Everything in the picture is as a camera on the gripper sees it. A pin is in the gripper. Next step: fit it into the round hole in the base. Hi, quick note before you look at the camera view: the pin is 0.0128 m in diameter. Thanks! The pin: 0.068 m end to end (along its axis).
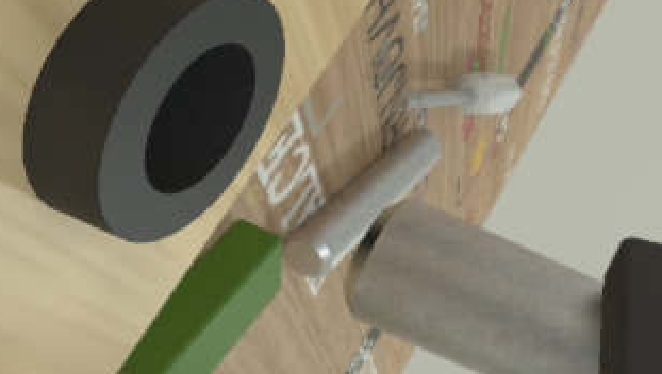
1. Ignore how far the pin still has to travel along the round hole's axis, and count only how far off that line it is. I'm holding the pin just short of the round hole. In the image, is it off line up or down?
down

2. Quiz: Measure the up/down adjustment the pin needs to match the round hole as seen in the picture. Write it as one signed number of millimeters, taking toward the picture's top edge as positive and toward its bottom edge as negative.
+4.9 mm
